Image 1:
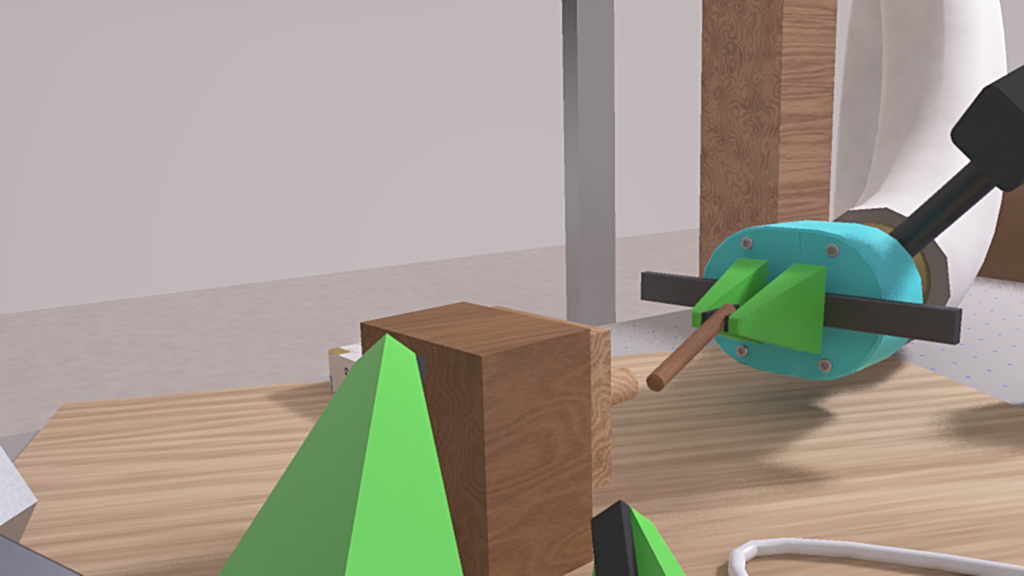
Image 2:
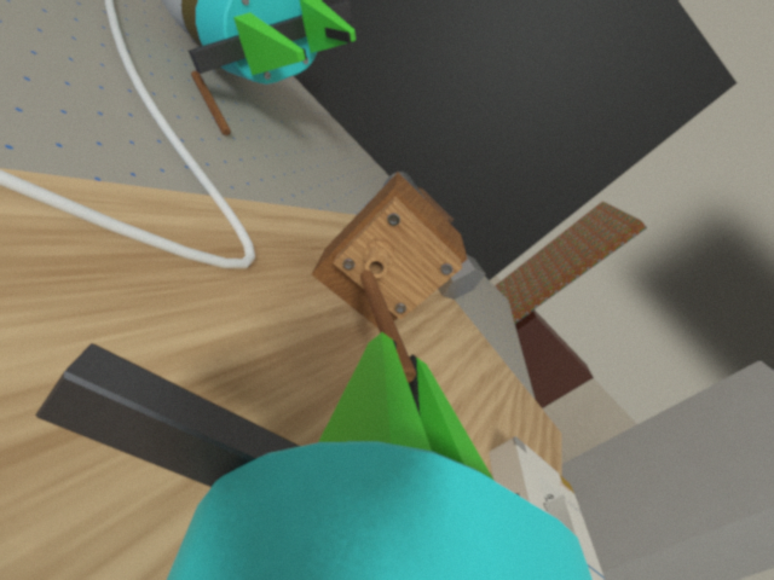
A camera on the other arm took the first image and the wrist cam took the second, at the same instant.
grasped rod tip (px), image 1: (653,384)
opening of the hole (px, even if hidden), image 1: (625,383)
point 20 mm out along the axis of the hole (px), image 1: (669,369)
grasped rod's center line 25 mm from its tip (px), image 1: (687,351)
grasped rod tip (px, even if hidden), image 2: (366,275)
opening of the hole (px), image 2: (376,267)
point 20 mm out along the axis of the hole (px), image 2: (371,290)
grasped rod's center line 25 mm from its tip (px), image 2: (379,308)
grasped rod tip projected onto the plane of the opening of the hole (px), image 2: (369,265)
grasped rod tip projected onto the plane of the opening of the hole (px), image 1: (633,390)
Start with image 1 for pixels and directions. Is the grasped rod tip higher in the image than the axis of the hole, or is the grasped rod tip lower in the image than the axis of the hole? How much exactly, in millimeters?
3 mm lower
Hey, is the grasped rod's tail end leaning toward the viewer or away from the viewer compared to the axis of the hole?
away
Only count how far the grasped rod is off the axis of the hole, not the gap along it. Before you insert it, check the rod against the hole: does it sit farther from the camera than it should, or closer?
Closer
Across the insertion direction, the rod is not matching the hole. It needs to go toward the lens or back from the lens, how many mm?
Back from the lens, 2 mm.
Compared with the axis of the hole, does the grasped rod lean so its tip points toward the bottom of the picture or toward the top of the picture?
down
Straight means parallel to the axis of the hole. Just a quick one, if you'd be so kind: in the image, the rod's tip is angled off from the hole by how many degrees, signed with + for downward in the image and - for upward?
+15°
